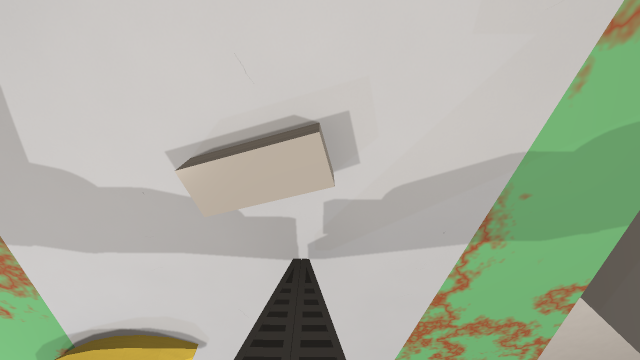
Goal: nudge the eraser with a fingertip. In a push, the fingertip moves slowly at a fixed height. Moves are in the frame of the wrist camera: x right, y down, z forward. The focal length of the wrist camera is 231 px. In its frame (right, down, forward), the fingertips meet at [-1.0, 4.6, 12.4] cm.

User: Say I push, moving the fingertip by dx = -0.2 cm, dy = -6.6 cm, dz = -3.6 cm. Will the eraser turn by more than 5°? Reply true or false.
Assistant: true

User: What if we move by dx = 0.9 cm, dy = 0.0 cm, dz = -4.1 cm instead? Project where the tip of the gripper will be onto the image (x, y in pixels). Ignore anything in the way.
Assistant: [317, 309]

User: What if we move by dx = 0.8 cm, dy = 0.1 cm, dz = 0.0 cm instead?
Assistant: [316, 268]

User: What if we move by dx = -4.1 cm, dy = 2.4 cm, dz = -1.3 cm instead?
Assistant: [213, 326]
